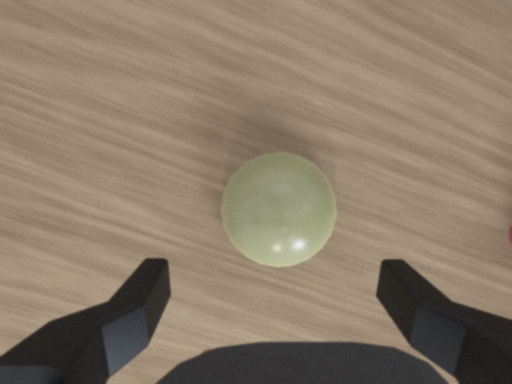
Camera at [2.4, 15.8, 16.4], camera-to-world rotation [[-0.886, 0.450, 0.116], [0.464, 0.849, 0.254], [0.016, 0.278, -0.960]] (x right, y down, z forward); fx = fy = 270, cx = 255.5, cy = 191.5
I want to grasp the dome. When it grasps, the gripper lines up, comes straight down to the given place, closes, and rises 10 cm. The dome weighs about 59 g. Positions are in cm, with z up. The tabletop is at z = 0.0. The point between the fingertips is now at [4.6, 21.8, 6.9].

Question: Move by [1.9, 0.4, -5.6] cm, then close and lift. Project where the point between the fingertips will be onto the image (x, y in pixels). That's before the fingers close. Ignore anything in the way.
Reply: [242, 243]

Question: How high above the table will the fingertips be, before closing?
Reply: 1.3 cm

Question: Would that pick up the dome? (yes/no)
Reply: no

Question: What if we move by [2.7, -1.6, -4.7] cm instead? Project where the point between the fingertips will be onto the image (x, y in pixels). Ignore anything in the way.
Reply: [212, 228]

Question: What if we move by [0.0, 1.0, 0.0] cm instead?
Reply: [285, 297]

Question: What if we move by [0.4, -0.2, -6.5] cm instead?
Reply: [259, 219]

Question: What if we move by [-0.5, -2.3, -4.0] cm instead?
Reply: [257, 196]
